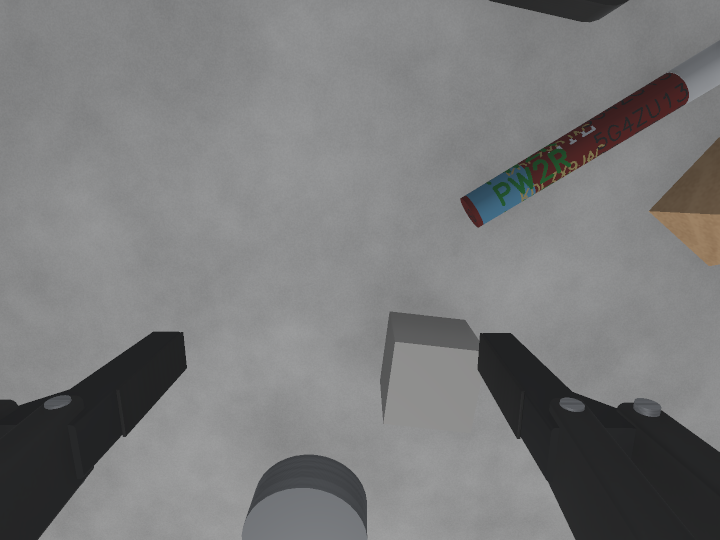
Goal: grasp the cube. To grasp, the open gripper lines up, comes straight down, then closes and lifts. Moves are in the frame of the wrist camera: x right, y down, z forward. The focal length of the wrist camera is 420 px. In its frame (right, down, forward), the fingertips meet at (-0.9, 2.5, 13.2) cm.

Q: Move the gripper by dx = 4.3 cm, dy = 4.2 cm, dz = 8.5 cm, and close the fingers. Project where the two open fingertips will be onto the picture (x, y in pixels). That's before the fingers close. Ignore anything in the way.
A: (336, 399) and (514, 400)

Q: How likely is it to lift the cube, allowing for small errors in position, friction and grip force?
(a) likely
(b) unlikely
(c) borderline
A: c

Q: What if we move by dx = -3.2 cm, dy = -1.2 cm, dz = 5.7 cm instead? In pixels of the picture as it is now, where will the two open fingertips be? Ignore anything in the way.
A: (167, 299) and (372, 299)

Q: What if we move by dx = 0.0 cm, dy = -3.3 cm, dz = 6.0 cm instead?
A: (239, 253) and (441, 253)
